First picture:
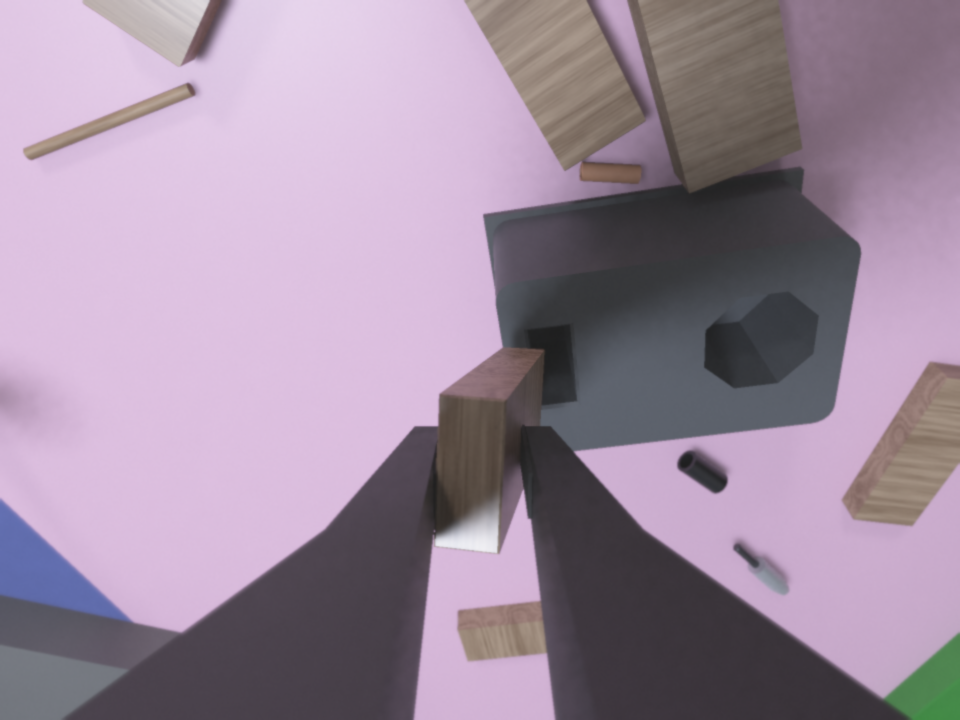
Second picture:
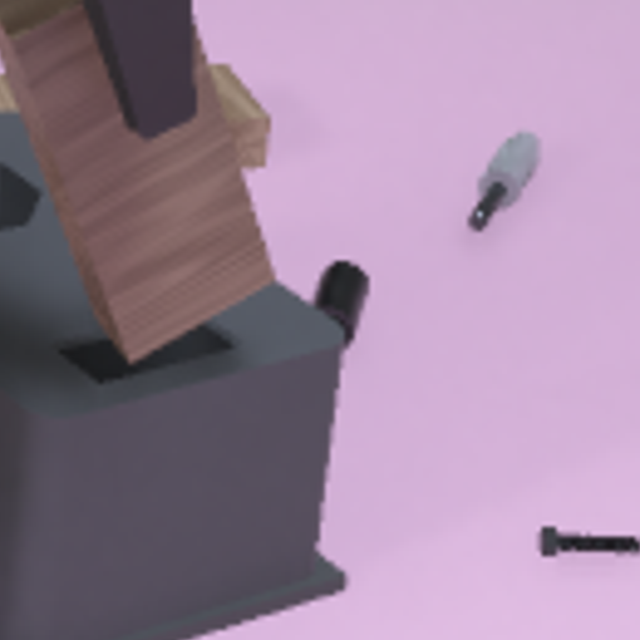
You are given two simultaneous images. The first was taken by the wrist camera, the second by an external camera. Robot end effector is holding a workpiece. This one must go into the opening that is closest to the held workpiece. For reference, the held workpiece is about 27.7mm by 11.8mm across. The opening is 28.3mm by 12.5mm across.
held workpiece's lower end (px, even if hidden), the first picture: (521, 396)
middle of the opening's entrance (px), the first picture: (553, 368)
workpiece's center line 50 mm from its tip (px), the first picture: (493, 438)
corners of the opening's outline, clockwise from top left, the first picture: (527, 331), (570, 326), (577, 403), (537, 408)
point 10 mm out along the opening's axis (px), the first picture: (556, 388)
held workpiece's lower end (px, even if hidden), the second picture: (186, 301)
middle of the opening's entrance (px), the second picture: (148, 344)
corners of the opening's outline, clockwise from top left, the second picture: (57, 346), (193, 310), (238, 343), (100, 380)
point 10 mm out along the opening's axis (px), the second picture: (153, 291)
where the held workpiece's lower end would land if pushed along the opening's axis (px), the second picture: (178, 374)
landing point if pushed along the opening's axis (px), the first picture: (518, 369)

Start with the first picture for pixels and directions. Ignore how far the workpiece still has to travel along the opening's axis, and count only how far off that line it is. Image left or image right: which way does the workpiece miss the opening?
Image left

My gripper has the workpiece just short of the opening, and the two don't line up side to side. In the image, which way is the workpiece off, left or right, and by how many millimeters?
Left, 10.4 mm

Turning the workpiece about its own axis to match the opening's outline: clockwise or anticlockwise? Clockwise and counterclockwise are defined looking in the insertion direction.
anticlockwise

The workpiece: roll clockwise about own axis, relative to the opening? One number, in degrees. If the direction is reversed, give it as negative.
8.9

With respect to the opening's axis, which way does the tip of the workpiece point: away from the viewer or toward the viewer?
away

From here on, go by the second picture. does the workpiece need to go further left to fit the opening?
yes

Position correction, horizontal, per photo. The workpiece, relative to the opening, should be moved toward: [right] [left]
Left

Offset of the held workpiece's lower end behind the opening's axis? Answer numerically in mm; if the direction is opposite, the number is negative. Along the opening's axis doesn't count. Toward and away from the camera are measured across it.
-8.9

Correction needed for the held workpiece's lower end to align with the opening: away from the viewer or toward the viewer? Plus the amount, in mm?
away, 8.9 mm
